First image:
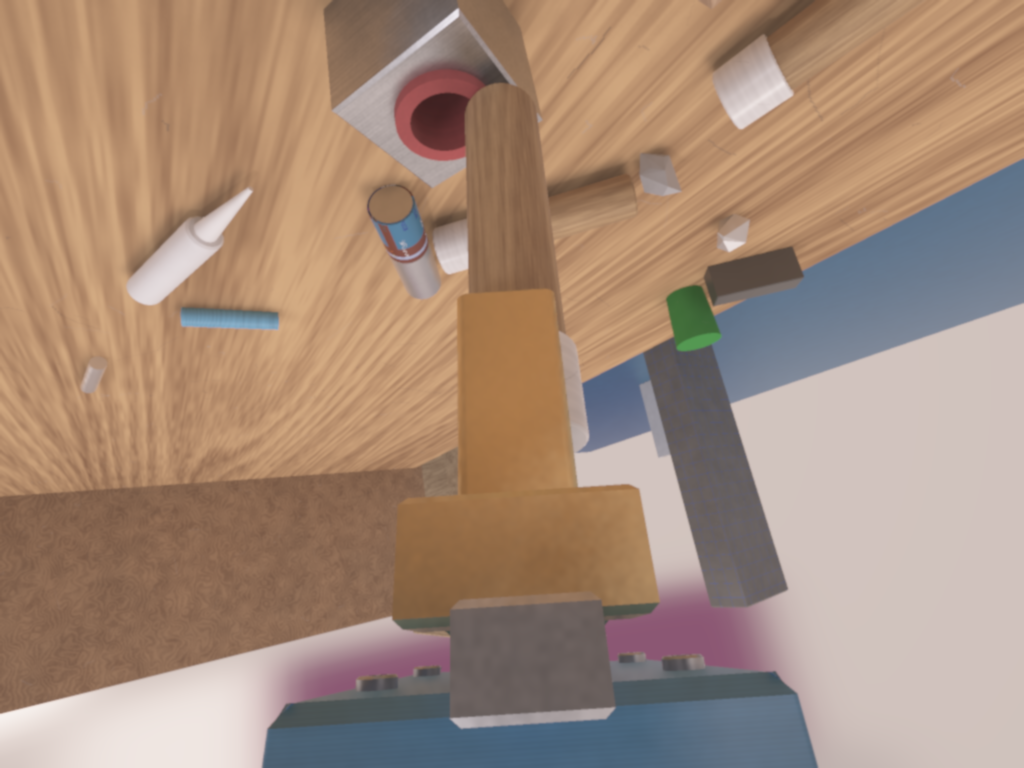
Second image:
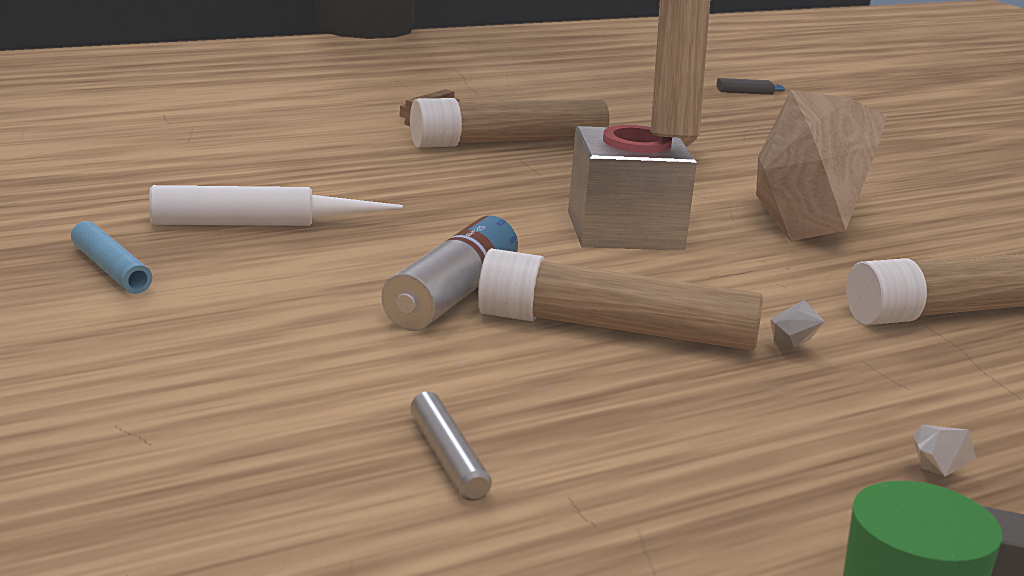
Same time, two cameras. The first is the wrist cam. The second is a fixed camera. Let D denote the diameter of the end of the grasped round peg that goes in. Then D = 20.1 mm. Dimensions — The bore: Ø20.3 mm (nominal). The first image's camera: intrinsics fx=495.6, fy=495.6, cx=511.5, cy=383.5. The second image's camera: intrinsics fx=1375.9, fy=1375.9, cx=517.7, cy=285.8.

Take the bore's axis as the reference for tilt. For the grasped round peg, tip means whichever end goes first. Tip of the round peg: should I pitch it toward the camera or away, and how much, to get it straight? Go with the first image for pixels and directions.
Toward, 11.3°

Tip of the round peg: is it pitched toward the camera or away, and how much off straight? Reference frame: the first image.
Away, 11.3°

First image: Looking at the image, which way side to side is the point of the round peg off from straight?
Right

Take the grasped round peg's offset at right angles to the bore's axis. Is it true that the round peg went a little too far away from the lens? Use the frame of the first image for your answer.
No

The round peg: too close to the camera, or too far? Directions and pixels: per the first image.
Too close

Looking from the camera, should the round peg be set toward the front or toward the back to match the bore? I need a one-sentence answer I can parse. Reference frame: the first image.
It should be set toward the back.

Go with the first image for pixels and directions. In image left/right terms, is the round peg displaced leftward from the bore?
No

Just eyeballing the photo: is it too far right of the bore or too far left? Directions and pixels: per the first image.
It's too far right.
